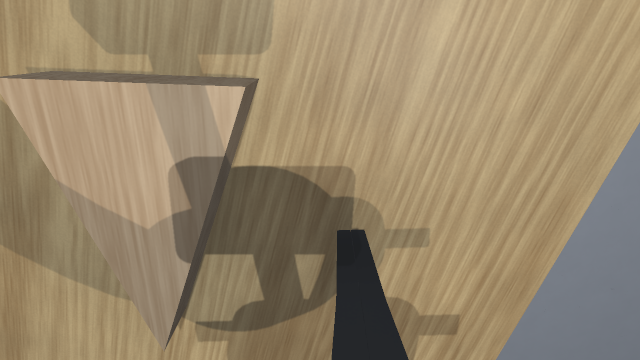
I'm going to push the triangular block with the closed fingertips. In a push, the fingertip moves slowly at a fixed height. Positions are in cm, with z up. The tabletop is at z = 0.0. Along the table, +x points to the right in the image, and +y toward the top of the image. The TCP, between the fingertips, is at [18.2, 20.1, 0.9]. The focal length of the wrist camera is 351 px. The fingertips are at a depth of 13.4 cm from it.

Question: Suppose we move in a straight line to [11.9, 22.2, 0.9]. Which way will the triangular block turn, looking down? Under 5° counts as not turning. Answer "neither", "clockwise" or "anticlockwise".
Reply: neither
